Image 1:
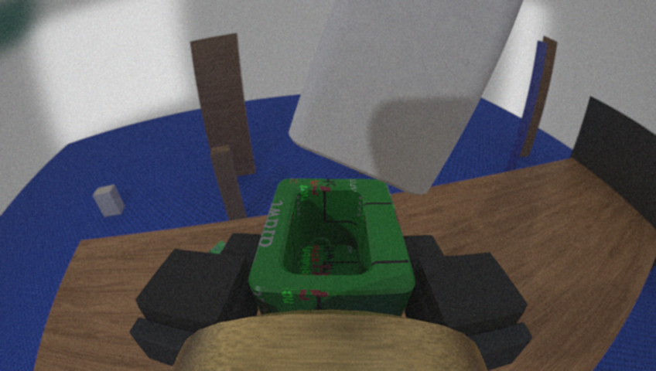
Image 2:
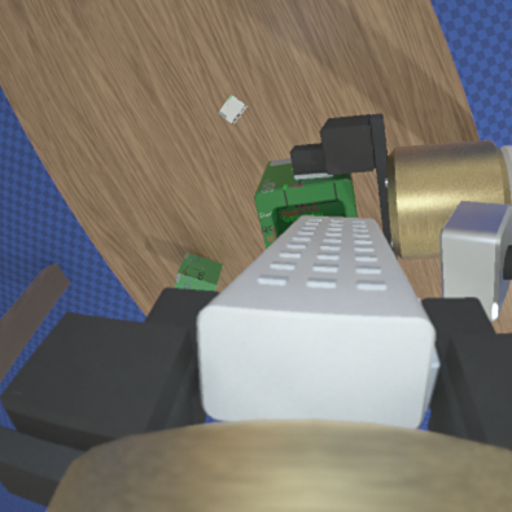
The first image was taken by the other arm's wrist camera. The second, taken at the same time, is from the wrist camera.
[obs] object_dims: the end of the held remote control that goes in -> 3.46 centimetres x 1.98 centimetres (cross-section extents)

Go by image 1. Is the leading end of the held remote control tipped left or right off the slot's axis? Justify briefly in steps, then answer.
Leading end at [365, 131]
20 mm back along its center line: [410, 28]
If it were straight, that would be at [369, 18]
The difference has a component of 41.4 px right
At about 6.12 px/mm, that's 41.4 / 6.12 = 6.8 mm
Its tail end leans asin(6.8 / 20) = 20° that way, so its leading end points left
Final answer: left

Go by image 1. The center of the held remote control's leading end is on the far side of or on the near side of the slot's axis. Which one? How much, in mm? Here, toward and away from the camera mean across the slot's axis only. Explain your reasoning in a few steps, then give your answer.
Image 1: leading end at [365, 131], slot at [328, 222]
Image 2: leading end at [336, 239], slot at [309, 224]
Let g be the gap along the axis, d the offset away from image 1's camera, and s the offset to the right in image 1
s ≈ 7.7 mm
In image 1 it looks 16.0 mm out along the axis: 0.76 g + 0.65 d - 0.04 s = 16.0
In image 2 it looks 12.3 mm across the axis (right is positive): -0.98 d - 0.19 s = 12.3
Solving: g = 33.5 mm, d = -14.0 mm
Final answer: 14.0 mm to the near side

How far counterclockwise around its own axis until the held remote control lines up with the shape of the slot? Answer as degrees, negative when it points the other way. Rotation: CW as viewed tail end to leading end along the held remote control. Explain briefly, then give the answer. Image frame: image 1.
Across its leading end, its midline runs from [317, 112] to [411, 152]
Matched to the slot, that would run from [316, 114] to [409, 148]
So it's rolled about 10° clockwise
Final answer: 10

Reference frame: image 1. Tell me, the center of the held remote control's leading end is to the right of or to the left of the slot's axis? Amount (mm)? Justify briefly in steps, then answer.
Leading end at [365, 131], slot at [328, 222]
Gap along the axis ≈ 33.2 mm
Pushed straight in, it lands at [354, 258]
Its miss has a component of 28.2 px right
Scale that way ≈ 3.68 px/mm
Offset = 28.2 / 3.68 = 7.7 mm
Final answer: 7.7 mm right
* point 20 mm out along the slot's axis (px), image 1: [327, 160]
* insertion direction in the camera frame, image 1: [0.00, 0.85, 0.53]
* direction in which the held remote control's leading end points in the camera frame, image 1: [-0.34, 0.79, 0.51]
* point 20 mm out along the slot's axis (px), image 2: [308, 243]
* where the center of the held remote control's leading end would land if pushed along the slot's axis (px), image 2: [335, 208]
